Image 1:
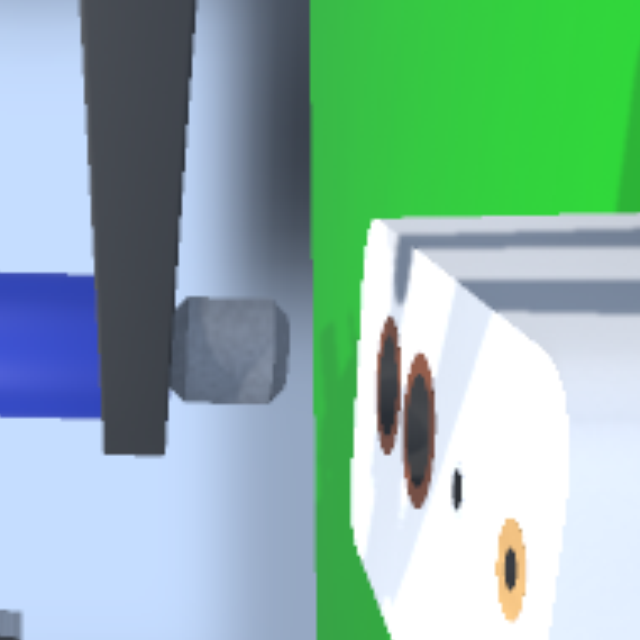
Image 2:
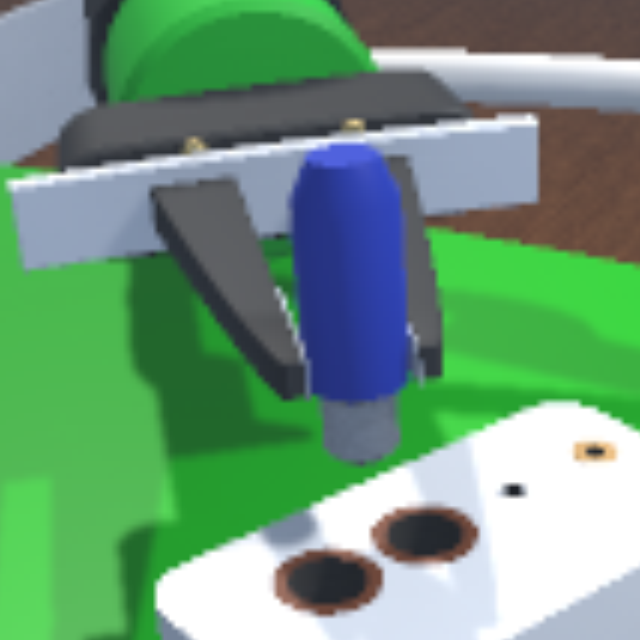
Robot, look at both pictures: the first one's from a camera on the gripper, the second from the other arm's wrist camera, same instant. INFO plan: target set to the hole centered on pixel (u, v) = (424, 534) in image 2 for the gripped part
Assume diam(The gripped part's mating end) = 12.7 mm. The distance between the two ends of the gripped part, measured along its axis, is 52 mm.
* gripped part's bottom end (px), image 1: [285, 352]
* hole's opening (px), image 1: [418, 431]
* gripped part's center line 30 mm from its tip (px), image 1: [39, 346]
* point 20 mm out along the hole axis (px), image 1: [249, 433]
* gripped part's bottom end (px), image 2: [362, 451]
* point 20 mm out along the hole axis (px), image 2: [423, 434]
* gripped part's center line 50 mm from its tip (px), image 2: [342, 168]
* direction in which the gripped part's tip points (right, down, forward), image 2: [0.06, 0.84, 0.54]
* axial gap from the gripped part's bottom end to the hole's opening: 15 mm
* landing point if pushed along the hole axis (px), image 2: [365, 527]
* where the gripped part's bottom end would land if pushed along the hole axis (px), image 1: [412, 350]
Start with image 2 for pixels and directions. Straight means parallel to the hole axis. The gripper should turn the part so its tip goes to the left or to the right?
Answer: So the tip goes to the left.
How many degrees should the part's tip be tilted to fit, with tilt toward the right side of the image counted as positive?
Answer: -2°
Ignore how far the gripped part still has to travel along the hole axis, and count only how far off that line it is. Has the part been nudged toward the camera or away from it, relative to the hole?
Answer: Away from it
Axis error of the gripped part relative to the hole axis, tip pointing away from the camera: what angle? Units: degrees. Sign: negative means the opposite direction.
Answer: -2
